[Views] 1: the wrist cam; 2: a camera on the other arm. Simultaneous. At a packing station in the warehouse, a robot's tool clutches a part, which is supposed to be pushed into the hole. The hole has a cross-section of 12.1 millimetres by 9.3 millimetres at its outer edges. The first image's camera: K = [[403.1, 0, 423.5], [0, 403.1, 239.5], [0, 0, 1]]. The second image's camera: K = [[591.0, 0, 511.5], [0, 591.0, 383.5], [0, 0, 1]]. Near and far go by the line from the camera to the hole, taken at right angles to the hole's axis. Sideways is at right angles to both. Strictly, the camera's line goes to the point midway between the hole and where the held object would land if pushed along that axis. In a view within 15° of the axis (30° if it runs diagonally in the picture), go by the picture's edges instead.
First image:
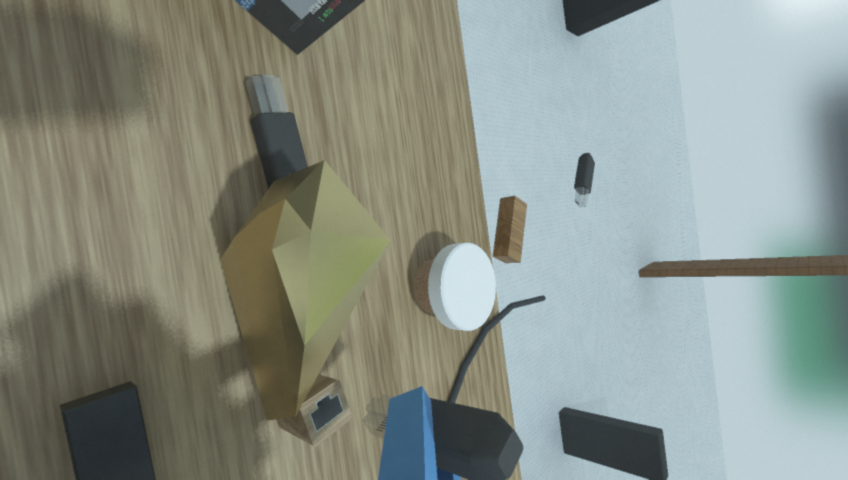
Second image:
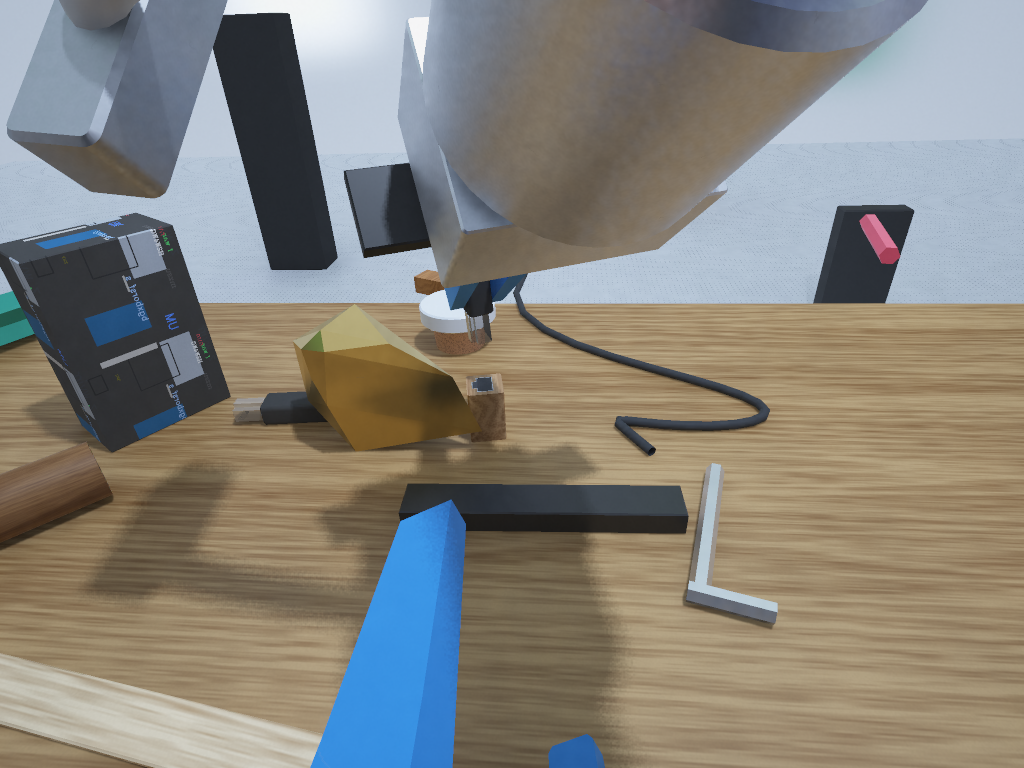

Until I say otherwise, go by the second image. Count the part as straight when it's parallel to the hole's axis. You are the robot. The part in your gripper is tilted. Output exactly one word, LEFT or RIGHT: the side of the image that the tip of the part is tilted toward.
RIGHT
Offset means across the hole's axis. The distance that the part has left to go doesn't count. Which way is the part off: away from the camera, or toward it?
away
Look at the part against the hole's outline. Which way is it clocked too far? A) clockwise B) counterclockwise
B
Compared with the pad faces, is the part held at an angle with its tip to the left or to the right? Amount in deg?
right, 3°
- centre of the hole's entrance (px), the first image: (327, 412)
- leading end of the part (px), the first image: (377, 413)
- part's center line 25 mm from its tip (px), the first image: (426, 428)
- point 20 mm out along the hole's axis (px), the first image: (359, 425)
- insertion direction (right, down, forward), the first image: [-0.71, 0.08, 0.70]
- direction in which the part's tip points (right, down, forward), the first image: [-0.68, 0.13, 0.72]
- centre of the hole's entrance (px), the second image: (484, 384)
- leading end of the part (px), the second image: (481, 338)
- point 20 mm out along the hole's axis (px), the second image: (481, 347)
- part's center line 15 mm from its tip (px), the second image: (477, 309)
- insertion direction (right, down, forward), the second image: [0.04, 0.85, 0.52]
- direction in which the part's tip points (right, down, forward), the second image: [0.10, 0.84, 0.54]
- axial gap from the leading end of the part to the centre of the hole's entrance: 20.8 mm
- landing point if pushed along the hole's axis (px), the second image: (484, 376)
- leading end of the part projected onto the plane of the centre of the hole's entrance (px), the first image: (343, 401)
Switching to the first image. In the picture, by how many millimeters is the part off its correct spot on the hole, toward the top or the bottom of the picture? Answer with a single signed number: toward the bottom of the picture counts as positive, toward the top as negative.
-5.4 mm
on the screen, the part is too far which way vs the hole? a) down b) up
b
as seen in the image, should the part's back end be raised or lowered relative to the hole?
it should be lowered.
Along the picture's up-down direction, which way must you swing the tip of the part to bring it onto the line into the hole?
Upward
